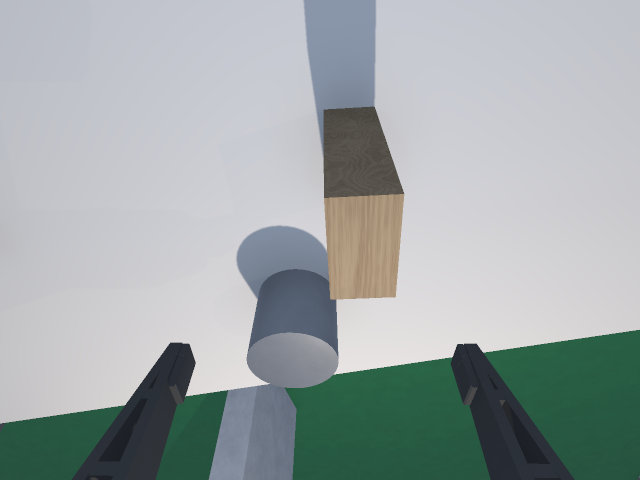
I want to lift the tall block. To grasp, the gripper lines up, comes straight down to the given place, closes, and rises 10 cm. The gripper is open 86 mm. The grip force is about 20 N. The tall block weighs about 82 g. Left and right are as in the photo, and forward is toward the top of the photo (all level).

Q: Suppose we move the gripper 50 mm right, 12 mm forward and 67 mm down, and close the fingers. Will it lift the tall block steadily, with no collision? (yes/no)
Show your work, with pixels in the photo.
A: Open fingertips: (339, 212) and (530, 212)
Their height above the table: 66 mm
Way in: a finger hits the tall block at (336, 261).
Answer: no

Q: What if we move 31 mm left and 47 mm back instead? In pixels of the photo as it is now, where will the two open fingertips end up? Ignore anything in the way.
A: (139, 423) and (350, 424)

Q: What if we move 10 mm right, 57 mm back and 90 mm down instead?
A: (268, 286) and (409, 286)

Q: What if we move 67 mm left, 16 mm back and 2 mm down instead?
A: (18, 372) and (255, 373)

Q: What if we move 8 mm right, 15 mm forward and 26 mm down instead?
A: (227, 266) and (465, 266)
